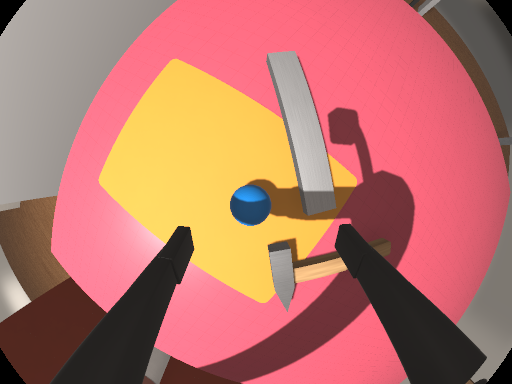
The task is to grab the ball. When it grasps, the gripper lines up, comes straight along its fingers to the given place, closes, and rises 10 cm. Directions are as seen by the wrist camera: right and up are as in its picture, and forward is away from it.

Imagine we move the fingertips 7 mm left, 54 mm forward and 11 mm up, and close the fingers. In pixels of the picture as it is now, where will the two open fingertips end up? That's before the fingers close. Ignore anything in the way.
(203, 214) and (307, 213)

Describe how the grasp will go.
It slips out of the fingers as they lift.

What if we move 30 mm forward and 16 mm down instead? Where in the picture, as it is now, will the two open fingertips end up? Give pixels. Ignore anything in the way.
(204, 247) and (321, 245)

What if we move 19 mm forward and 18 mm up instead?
(199, 210) and (328, 209)

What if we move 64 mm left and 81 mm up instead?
(124, 132) and (248, 122)

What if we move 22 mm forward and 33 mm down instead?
(203, 269) and (323, 266)

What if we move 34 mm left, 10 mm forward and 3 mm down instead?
(158, 236) and (289, 238)

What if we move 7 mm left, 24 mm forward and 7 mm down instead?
(194, 239) and (316, 238)

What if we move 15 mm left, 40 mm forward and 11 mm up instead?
(190, 215) and (304, 215)

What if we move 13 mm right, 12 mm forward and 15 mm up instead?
(213, 216) and (346, 213)
